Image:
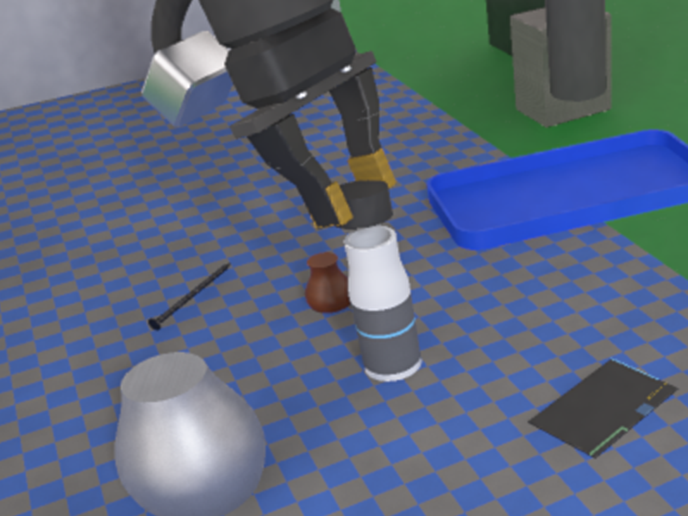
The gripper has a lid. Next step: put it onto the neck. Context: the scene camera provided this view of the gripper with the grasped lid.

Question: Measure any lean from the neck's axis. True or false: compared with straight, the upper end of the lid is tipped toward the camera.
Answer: False
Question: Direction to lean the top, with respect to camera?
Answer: Toward the camera.
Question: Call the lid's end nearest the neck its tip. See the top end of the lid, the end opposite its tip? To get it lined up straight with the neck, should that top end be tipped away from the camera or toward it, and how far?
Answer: Toward the camera, 8 degrees.
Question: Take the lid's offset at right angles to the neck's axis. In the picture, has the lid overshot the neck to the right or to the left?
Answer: It has overshot to the left.
